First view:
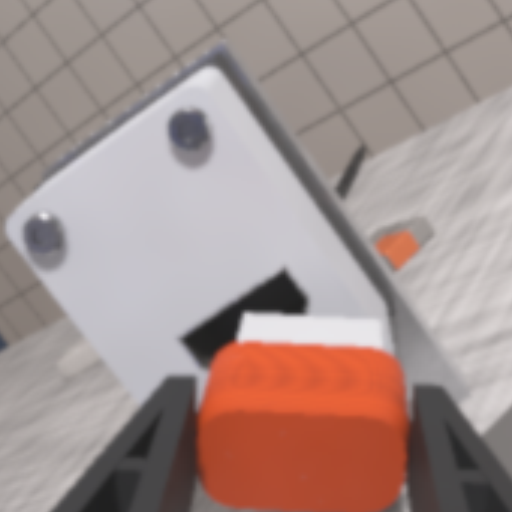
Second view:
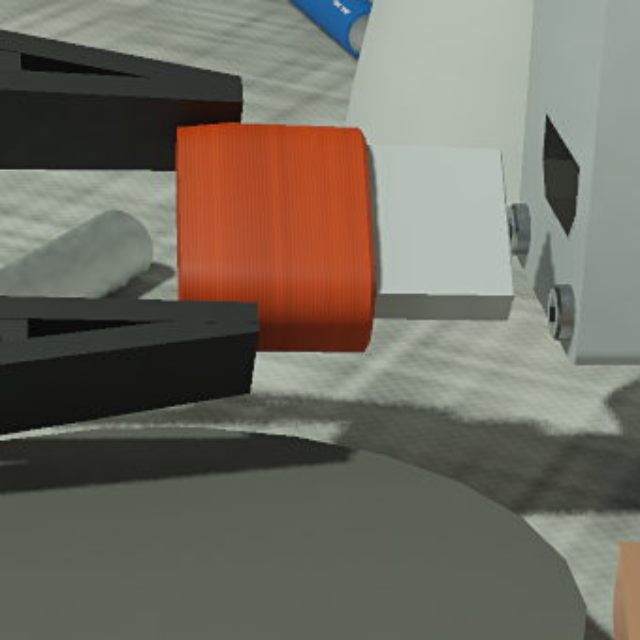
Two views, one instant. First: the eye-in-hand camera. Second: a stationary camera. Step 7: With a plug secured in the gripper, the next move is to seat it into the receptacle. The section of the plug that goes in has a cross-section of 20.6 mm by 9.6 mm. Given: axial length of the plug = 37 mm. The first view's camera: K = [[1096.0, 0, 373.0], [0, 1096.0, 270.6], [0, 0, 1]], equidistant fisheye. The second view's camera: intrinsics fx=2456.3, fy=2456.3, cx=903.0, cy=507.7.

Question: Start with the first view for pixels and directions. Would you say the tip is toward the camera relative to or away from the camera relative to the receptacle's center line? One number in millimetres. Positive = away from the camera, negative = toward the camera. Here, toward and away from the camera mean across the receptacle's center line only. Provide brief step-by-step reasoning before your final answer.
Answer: The first view: tip at [311, 345], receptacle at [249, 328]
The second view: tip at [503, 243], receptacle at [559, 178]
Let g be the gap along the axis, d the offset away from the first view's camera, and s the offset to the right in the first view
s ≈ 9.9 mm
In the first view it looks 0.9 mm out along the axis: 0.35 g + 0.93 d - 0.07 s = 0.9
In the second view it looks 6.6 mm out along the axis: 0.98 g + 0.18 d - 0.1 s = 6.6
Solving: g = 8.0 mm, d = -1.3 mm
Answer: -1.3
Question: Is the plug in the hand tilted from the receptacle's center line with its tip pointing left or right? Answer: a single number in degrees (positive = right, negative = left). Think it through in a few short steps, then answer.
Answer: Tip at [311, 345]
30 mm back along its center line: [303, 435]
If it were straight, that would be at [309, 430]
The difference has a component of 5.2 px left
At about 7.85 px/mm, that's 5.2 / 7.85 = 0.7 mm
Its rear end leans asin(0.7 / 30) = 1° that way, so its tip points right
Answer: +1
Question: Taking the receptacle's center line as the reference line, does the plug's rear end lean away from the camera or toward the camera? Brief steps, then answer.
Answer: If it were straight, the plug would be seen about 21° from end-on
It's seen about 23° from end-on
Its rear end leans 23 - 21 = 2° away from the camera, so its tip points toward the camera
Answer: Away
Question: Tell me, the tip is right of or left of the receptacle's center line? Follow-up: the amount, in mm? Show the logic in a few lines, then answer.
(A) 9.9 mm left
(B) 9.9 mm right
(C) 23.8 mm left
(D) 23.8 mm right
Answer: Tip at [311, 345], receptacle at [249, 328]
Gap along the axis ≈ 8.1 mm
Pushed straight in, it lands at [311, 327]
Its miss has a component of 61.9 px right
Scale that way ≈ 6.26 px/mm
Offset = 61.9 / 6.26 = 9.9 mm
Answer: B
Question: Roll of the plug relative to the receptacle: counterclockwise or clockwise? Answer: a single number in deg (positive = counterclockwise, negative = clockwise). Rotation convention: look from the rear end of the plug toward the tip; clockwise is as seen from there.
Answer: -37
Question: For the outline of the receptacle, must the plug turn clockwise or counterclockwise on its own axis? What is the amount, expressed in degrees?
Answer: 37 degrees counterclockwise
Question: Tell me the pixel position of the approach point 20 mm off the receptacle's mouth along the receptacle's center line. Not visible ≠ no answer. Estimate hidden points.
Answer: [240, 376]
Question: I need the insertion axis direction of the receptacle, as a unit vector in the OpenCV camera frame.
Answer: [-0.04, -0.30, 0.95]
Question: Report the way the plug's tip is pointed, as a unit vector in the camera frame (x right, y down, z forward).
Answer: [-0.02, -0.32, 0.95]
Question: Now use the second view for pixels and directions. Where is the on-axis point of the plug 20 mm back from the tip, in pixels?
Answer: [333, 239]
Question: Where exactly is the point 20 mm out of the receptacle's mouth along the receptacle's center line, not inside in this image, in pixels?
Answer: [395, 174]
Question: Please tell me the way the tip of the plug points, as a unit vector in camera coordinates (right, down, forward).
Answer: [0.95, -0.01, 0.31]
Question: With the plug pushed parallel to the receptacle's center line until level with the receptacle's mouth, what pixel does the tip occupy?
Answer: [569, 244]
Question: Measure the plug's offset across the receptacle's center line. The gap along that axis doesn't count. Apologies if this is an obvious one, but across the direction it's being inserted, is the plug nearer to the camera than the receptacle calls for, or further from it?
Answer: nearer
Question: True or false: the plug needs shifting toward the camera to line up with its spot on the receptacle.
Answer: False
